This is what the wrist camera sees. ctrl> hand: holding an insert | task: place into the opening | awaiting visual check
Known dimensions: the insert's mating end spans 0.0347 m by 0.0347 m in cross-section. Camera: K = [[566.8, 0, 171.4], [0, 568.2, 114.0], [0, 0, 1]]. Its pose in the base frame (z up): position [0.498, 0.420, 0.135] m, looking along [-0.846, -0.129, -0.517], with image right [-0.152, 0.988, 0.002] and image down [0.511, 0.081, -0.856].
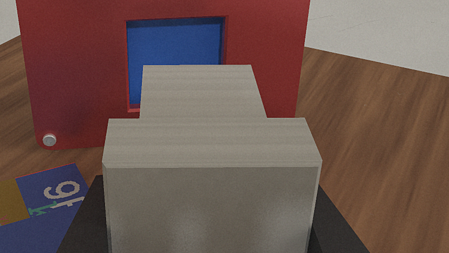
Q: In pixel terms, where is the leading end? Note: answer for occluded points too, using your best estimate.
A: (195, 109)

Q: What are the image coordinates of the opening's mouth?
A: (176, 65)

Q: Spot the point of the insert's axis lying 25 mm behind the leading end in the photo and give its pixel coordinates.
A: (199, 151)

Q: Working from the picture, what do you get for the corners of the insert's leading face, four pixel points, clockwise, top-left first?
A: (147, 66), (246, 66), (240, 149), (149, 149)

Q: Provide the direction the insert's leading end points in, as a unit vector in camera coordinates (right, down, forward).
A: [-0.01, -0.51, 0.86]

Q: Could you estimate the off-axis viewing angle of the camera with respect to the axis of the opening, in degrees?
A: 27

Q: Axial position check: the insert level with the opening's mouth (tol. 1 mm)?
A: No

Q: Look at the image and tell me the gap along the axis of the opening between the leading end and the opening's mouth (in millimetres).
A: 34.5

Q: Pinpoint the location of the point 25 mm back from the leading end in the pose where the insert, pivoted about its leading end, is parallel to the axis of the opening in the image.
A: (209, 151)

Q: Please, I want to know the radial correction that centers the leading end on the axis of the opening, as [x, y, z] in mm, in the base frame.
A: [0.6, -2.0, -0.1]

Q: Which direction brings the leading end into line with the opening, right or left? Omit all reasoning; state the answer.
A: Left

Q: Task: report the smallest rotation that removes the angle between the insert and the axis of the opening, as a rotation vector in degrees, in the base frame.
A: [0, 1, 7]

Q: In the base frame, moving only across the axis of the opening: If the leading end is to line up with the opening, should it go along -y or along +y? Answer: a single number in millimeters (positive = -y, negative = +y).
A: 2.0

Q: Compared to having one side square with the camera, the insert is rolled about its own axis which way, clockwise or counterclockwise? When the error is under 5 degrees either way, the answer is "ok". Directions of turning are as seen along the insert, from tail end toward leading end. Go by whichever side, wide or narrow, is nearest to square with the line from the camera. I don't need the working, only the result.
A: Clockwise

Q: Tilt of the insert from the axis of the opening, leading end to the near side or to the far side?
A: Far side

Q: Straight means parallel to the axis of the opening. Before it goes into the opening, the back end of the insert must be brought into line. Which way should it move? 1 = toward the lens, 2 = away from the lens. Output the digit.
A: 2

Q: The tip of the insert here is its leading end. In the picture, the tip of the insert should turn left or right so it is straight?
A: left

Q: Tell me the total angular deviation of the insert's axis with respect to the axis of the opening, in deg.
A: 7
